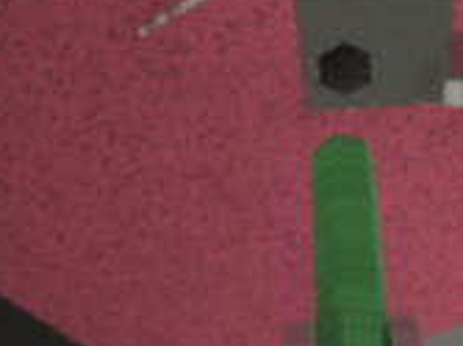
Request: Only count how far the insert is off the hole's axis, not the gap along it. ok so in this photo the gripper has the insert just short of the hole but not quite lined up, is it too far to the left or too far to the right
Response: too far to the left
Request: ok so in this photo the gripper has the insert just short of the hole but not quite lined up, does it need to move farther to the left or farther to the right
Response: farther to the right
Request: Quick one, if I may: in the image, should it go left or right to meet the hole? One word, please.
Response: right
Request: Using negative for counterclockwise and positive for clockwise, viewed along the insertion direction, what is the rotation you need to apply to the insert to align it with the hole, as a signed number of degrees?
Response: +13°
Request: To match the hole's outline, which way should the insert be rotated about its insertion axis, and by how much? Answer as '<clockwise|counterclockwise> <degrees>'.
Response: clockwise 13
